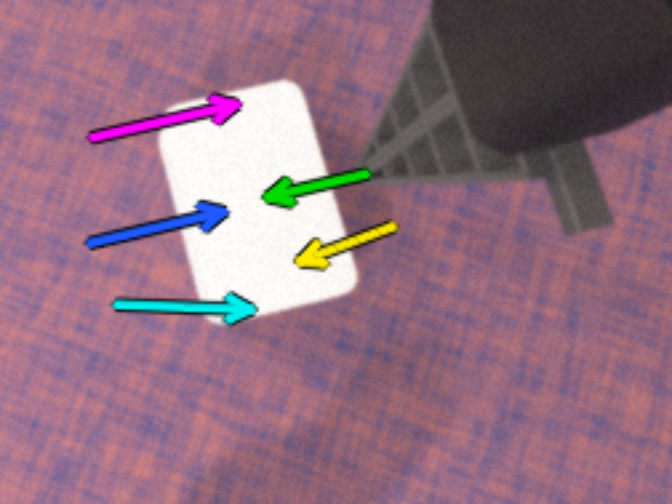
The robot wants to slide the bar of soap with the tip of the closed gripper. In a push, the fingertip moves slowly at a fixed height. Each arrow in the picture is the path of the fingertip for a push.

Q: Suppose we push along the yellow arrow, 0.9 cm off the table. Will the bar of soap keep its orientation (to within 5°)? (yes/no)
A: no
